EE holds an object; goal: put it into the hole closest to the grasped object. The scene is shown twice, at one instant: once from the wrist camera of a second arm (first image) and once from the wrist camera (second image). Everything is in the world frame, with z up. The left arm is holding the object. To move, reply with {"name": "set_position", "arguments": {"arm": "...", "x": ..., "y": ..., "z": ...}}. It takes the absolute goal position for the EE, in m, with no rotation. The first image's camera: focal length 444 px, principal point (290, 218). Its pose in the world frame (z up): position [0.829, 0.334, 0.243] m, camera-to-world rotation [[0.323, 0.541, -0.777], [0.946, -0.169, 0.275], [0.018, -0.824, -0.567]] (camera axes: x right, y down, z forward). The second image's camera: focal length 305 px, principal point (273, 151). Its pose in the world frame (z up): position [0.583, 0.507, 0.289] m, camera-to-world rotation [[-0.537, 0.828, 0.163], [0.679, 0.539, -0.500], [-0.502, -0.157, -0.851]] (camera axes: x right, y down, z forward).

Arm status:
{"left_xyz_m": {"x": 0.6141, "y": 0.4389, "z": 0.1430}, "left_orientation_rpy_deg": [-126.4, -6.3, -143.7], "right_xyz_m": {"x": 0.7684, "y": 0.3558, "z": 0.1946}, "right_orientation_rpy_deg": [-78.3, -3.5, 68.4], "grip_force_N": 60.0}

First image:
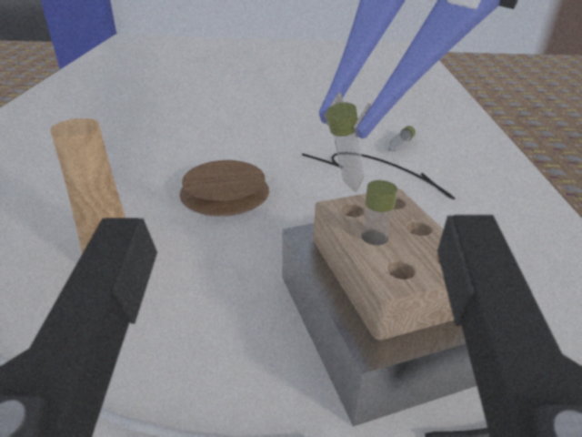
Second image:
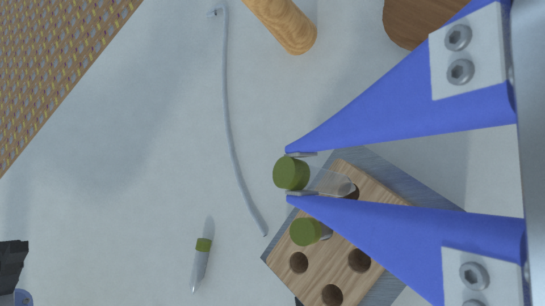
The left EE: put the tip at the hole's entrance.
{"name": "set_position", "arguments": {"arm": "left", "x": 0.6200, "y": 0.4351, "z": 0.1319}}

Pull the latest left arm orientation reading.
[-126.4, -6.3, -143.7]
